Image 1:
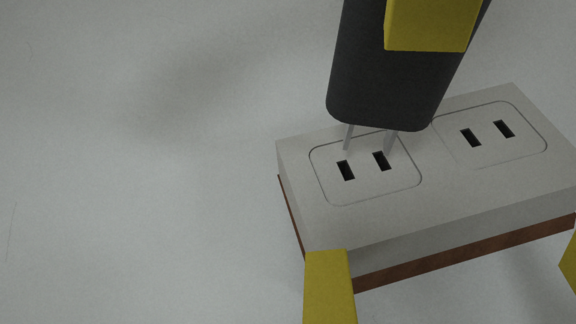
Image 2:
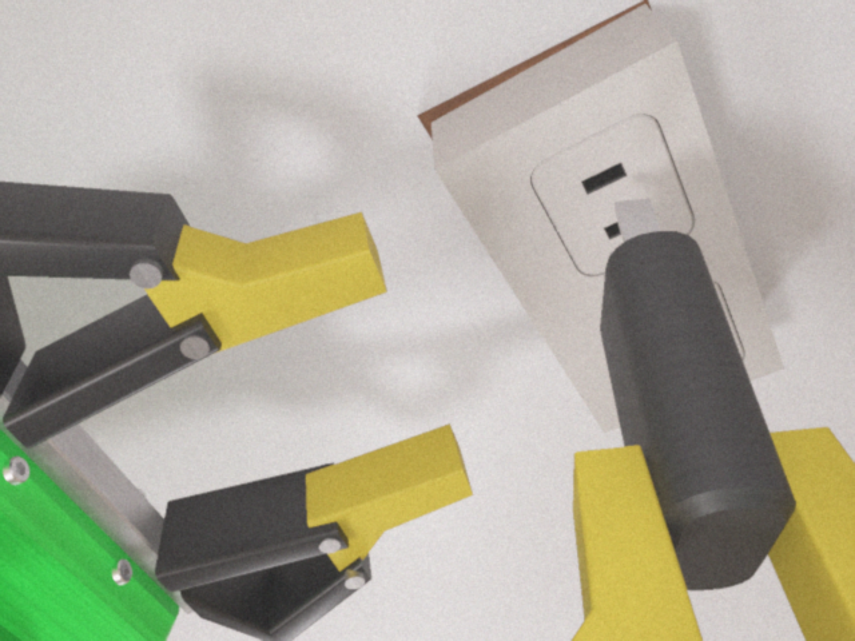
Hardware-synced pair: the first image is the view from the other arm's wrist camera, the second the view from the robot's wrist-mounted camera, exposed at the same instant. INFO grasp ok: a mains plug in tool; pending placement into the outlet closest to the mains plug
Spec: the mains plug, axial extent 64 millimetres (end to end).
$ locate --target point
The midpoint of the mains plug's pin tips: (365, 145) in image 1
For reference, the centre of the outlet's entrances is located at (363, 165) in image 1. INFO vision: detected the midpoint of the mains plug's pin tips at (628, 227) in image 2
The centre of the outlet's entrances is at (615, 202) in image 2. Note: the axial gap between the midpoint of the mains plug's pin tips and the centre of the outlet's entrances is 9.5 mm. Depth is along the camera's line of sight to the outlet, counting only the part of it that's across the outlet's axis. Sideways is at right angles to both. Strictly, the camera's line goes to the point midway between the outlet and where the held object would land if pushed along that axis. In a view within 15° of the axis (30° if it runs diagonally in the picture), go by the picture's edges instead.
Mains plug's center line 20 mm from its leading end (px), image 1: (380, 101)
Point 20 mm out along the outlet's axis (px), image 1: (369, 123)
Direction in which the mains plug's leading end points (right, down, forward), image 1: [-0.06, 0.58, 0.81]
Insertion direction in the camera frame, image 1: [0.06, 0.63, 0.78]
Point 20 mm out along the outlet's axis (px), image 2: (640, 261)
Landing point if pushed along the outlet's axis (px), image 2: (616, 201)
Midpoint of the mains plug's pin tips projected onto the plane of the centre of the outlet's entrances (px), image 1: (363, 164)
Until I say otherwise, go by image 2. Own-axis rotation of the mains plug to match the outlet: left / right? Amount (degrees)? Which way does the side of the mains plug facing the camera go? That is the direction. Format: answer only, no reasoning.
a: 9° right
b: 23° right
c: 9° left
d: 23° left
d
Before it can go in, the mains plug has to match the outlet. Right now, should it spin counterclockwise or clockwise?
counterclockwise
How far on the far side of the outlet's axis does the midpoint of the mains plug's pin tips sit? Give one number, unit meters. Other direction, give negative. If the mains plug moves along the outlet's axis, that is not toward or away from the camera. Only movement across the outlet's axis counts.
-0.0001
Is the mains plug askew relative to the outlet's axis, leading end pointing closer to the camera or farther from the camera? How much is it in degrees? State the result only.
5° closer
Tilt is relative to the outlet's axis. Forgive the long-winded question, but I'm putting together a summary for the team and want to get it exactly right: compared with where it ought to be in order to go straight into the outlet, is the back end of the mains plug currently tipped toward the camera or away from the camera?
Away
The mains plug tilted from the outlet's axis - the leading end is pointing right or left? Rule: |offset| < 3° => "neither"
Right
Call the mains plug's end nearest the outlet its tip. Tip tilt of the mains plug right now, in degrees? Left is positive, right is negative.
-5°
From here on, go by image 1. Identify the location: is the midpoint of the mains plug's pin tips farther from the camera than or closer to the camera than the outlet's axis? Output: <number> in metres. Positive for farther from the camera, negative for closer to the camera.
0.0003
